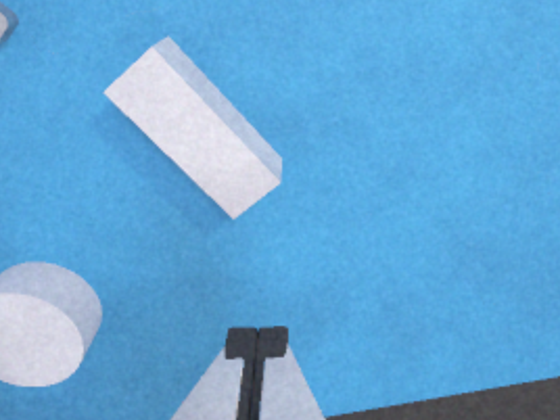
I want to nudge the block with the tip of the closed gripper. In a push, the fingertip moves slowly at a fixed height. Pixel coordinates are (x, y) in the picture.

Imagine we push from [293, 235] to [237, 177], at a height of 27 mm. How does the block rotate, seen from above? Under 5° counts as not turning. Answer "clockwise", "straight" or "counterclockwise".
straight
